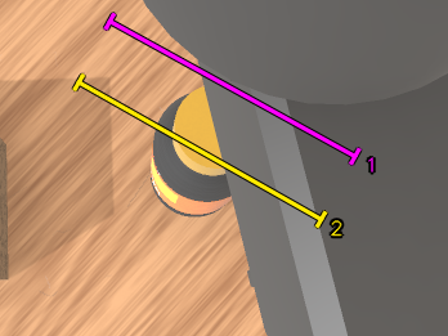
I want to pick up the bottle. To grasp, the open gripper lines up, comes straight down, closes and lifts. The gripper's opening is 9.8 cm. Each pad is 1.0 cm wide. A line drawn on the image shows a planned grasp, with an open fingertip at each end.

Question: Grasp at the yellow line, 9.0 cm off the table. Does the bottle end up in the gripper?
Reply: Yes
